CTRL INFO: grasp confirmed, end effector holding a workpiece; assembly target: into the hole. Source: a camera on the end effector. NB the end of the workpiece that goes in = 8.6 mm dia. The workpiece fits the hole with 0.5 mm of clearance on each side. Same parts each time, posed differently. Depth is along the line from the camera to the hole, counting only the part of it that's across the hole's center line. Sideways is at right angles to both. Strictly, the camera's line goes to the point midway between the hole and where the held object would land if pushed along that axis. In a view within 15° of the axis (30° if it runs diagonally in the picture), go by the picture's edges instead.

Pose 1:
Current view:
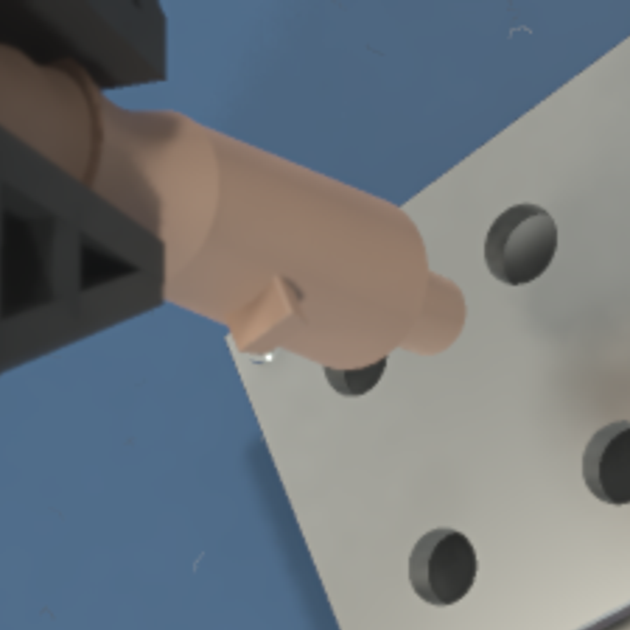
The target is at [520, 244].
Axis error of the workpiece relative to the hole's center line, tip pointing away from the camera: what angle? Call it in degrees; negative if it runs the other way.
0
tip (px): [432, 316]
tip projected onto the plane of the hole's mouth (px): [517, 351]
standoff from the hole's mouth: 20.5 mm

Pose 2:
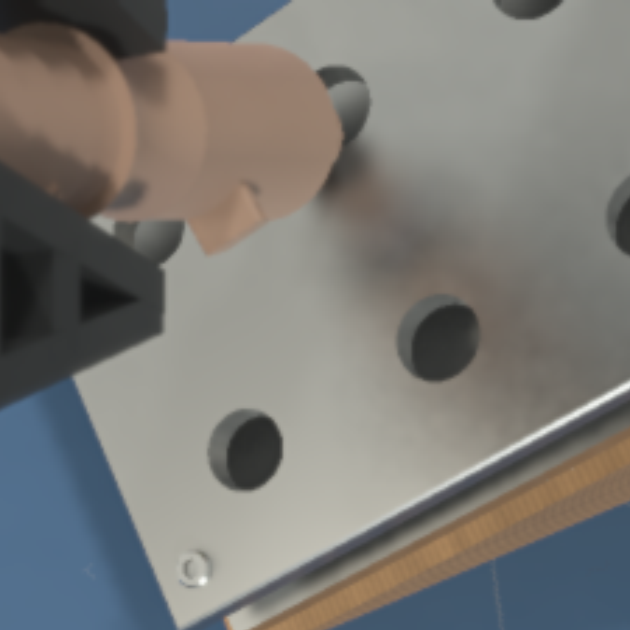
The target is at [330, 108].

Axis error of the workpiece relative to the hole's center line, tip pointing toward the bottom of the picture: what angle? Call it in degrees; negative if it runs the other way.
-18
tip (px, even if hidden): [306, 135]
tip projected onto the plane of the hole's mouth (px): [321, 148]
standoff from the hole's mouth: 4.4 mm

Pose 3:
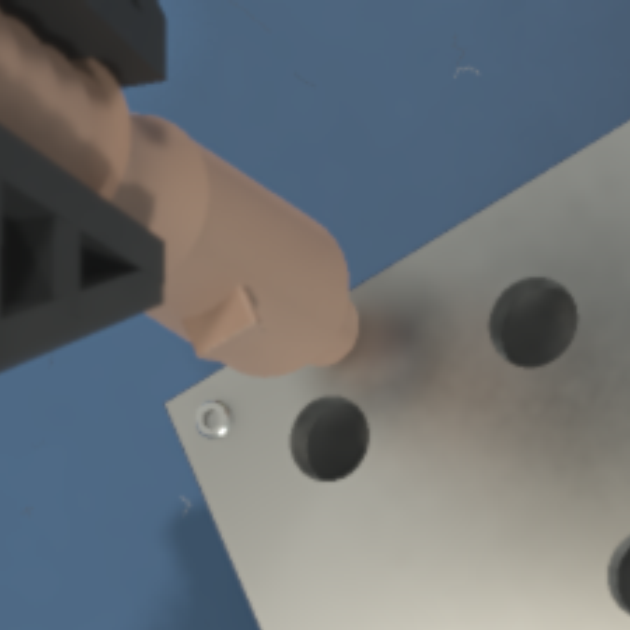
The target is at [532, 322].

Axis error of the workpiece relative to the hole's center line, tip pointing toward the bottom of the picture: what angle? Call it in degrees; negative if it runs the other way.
0
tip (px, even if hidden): [323, 328]
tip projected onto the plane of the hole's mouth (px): [325, 329]
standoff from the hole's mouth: 0.3 mm

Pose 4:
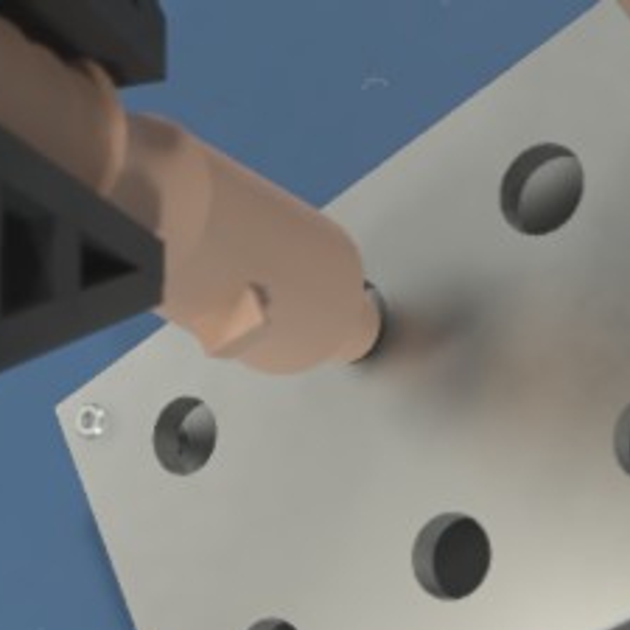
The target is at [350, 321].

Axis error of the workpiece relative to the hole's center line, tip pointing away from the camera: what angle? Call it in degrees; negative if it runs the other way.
8
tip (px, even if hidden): [344, 326]
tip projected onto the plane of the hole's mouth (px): [356, 330]
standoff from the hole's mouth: 2.5 mm

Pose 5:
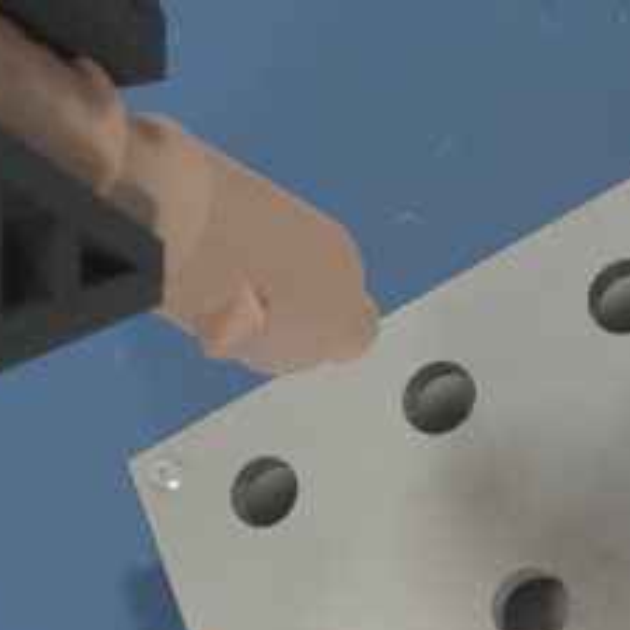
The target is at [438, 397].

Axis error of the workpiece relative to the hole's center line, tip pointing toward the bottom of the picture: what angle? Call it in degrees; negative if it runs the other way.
-9
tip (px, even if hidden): [344, 326]
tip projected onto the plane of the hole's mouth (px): [416, 399]
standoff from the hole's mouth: 25.0 mm

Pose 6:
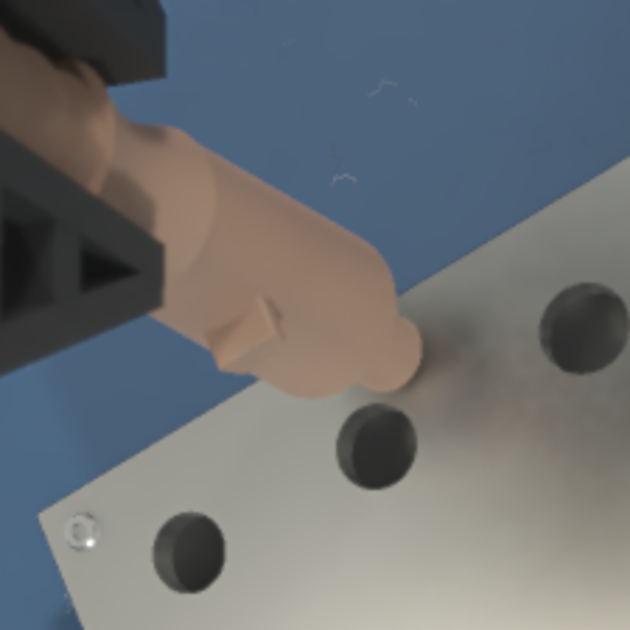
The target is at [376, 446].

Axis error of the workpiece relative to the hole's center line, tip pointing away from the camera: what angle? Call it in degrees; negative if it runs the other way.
-6
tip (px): [387, 354]
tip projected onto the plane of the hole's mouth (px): [390, 356]
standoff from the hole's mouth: 0.9 mm

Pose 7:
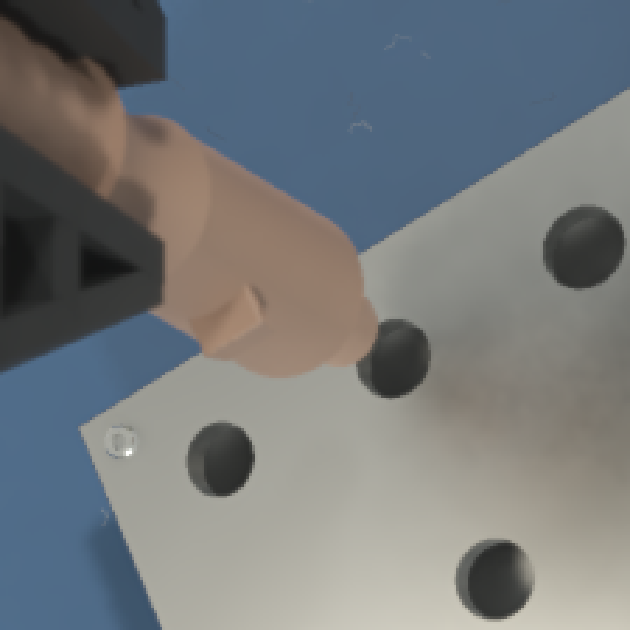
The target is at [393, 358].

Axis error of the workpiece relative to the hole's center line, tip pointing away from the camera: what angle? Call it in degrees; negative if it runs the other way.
0
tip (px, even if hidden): [343, 329]
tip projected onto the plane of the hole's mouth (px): [392, 358]
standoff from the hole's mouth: 16.3 mm

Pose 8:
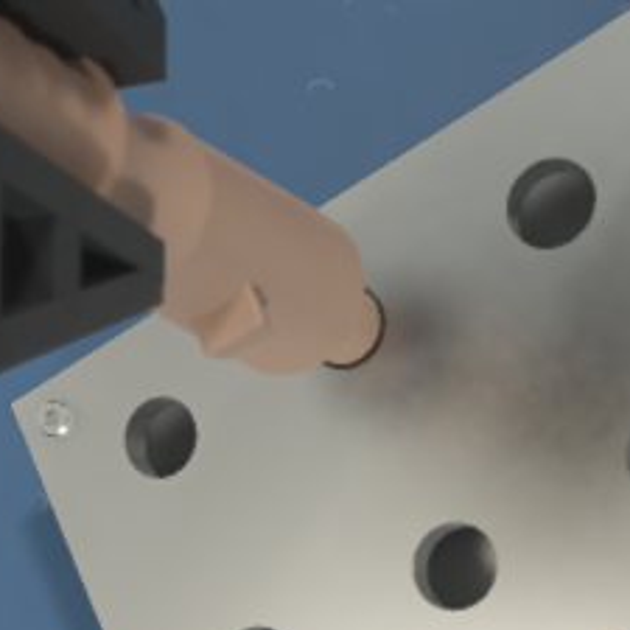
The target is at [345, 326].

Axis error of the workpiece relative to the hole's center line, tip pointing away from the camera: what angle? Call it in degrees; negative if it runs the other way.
0
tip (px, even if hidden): [344, 326]
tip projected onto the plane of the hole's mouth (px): [345, 326]
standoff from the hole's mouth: 0.1 mm
